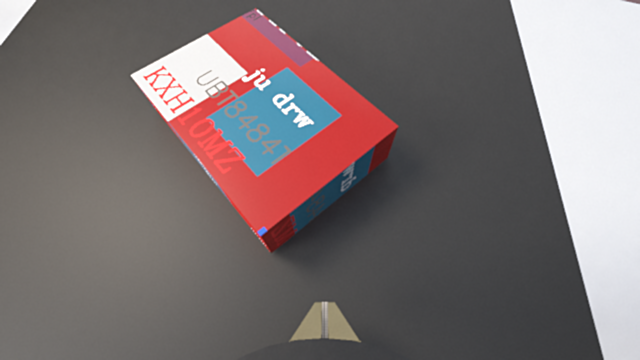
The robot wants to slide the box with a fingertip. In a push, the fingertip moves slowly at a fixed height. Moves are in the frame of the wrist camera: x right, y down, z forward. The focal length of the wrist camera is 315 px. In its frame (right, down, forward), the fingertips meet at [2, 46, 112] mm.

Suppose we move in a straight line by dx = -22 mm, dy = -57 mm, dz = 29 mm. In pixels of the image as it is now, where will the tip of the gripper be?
[275, 155]

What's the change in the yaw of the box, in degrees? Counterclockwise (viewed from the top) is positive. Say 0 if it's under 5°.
0

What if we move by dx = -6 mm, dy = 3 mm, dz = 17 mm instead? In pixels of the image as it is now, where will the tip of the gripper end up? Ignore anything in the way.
[308, 301]
